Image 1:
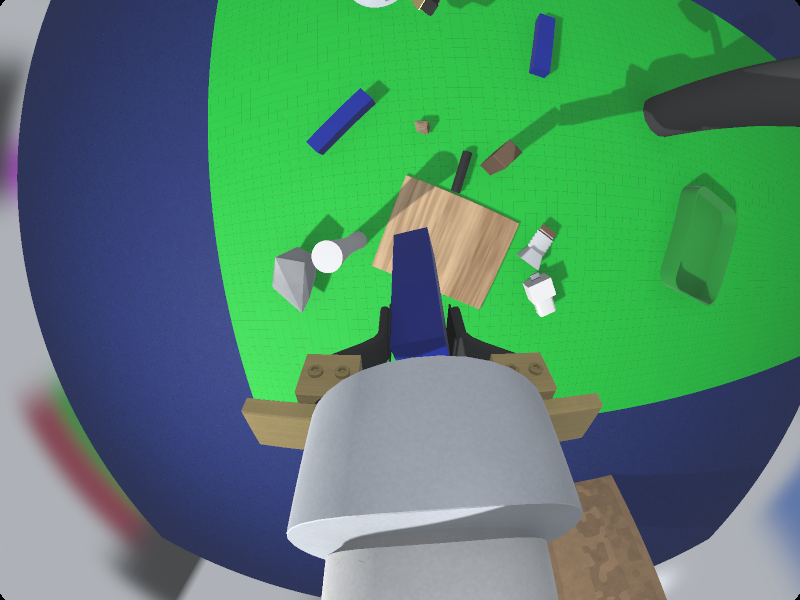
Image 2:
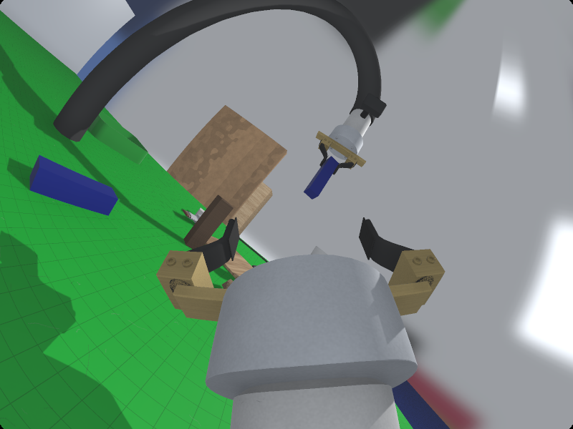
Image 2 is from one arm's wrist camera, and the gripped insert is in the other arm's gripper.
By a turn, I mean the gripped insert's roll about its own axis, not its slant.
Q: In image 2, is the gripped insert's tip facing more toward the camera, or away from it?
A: Toward
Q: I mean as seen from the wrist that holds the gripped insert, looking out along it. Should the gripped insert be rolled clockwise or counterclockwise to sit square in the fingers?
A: Clockwise
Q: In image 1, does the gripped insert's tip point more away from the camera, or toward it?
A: Away
